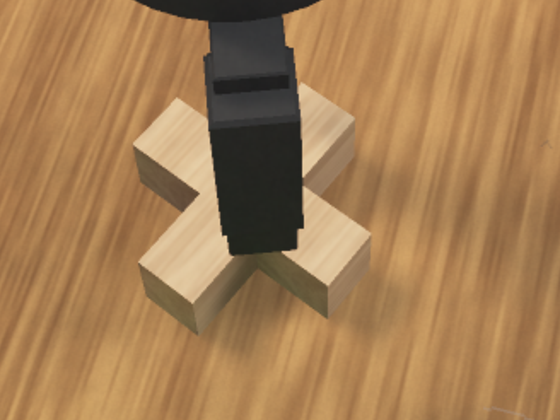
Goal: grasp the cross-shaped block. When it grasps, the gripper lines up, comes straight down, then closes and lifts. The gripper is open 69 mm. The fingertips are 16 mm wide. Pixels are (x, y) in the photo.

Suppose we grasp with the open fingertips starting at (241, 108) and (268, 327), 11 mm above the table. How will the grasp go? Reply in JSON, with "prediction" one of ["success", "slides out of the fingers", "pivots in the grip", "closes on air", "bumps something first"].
{"prediction": "success"}
